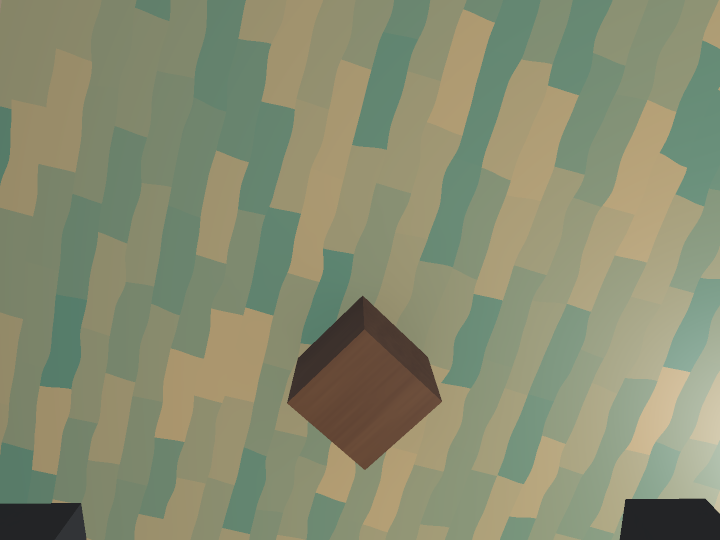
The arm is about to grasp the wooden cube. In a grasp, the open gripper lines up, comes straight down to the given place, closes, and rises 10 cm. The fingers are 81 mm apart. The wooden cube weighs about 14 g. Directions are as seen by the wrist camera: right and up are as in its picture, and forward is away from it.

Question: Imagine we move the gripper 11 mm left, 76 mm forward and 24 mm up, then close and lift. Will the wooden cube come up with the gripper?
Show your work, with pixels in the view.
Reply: Open fingertips: (181, 320) and (459, 319)
Their height above the table: 9 mm
Way in: clear.
The fingers overlap it by 20 mm from their tips.
They only catch its edge, so the first finger pushes it aside.
Answer: No.

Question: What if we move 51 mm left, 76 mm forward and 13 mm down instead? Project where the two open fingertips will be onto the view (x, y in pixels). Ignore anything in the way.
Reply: (41, 450) and (321, 448)
